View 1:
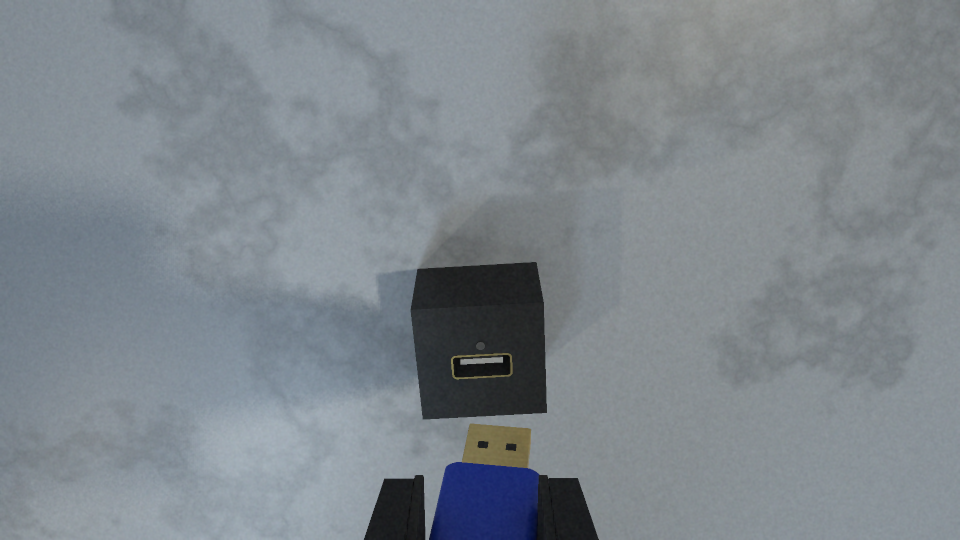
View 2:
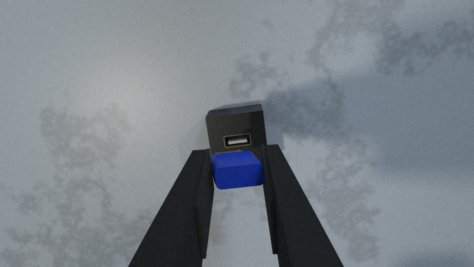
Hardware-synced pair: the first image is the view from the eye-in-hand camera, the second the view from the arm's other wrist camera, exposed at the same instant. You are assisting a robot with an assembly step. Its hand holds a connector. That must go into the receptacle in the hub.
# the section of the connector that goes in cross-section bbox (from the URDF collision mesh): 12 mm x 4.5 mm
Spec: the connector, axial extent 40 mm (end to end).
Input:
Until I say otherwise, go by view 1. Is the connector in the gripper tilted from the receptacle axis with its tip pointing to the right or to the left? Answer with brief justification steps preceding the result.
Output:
Tip at (500, 433)
20 mm back along its center line: (487, 514)
If it were straight, that would be at (503, 505)
The difference has a component of 16.2 px to the left
At about 5.84 px/mm, that's 16.2 / 5.84 = 2.8 mm
Its rear end leans asin(2.8 / 20) = 8° that way, so its tip points to the right
=> Right
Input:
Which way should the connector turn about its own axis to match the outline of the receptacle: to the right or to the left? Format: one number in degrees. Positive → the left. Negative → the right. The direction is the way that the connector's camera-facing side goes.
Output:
3
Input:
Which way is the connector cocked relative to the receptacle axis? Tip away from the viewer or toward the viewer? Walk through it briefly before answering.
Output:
Tip at (500, 433)
20 mm back along its center line: (487, 514)
If it were straight, that would be at (503, 505)
The difference has a component of 9.4 px away from the viewer
At about 4.55 px/mm, that's 9.4 / 4.55 = 2.1 mm
Its rear end leans asin(2.1 / 20) = 6° that way, so its tip points toward the viewer
=> Toward
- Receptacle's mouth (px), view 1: (481, 366)
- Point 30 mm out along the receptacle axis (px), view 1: (483, 450)
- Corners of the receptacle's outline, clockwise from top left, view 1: (452, 357), (509, 354), (510, 374), (454, 377)
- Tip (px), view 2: (229, 156)
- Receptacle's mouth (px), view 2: (237, 140)
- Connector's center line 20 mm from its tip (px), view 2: (233, 165)
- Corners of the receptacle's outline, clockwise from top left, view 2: (224, 137), (249, 133), (250, 143), (225, 147)
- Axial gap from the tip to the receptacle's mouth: 25.5 mm
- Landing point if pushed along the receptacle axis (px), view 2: (230, 141)
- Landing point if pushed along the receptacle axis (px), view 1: (496, 364)
